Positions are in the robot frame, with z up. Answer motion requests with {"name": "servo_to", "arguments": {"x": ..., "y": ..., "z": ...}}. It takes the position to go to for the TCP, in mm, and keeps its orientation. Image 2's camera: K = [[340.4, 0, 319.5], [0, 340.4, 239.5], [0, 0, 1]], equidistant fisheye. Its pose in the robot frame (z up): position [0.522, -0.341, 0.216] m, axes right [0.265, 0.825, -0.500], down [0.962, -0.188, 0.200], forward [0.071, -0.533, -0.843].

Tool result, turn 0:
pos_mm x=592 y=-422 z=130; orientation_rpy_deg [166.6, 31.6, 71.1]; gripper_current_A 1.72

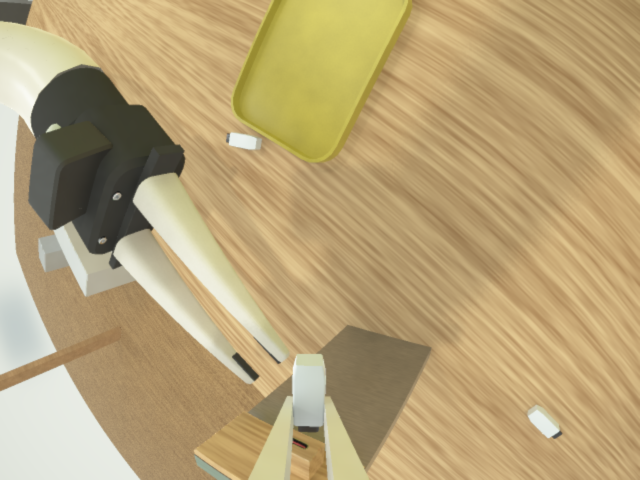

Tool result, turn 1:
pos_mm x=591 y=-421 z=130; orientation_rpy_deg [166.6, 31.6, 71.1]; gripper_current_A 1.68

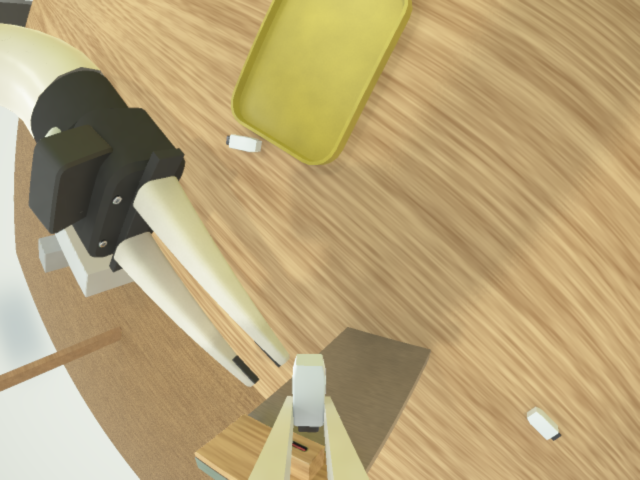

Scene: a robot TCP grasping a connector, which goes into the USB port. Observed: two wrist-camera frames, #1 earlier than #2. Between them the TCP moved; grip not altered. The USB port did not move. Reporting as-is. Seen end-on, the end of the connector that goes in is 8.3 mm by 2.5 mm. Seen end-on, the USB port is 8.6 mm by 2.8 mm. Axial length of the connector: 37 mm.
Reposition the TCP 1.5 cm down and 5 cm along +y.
{"name": "servo_to", "arguments": {"x": 591, "y": -371, "z": 115}}
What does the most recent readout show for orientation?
[166.6, 31.6, 71.1]
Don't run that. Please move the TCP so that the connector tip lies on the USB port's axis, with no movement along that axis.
{"name": "servo_to", "arguments": {"x": 590, "y": -424, "z": 133}}
